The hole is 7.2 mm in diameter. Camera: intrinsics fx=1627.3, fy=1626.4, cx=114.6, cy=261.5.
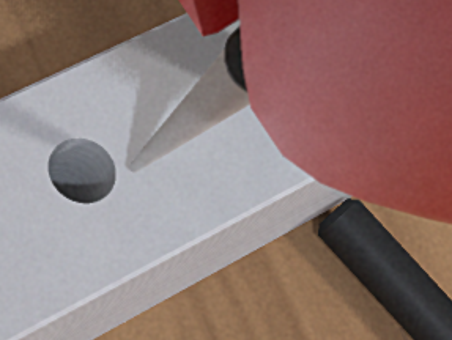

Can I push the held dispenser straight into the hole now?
Not yet. Swing the held dispenser's upper end 7° left, pivoting on its leading end. Shift the held dispenser 5.0 mm left. Then push it straight in.
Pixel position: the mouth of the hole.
x=82, y=170
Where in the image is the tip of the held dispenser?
x=133, y=167
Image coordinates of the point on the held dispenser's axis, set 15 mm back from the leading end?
x=200, y=109
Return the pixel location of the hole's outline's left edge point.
x=47, y=166
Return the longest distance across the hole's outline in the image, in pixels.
71
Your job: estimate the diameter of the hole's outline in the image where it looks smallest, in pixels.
62
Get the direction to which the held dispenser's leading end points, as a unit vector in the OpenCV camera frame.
[-0.41, 0.31, 0.86]
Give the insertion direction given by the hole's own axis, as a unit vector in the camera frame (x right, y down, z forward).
[-0.29, 0.33, 0.90]
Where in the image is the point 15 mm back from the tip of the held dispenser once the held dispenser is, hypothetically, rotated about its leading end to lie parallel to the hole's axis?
x=182, y=105
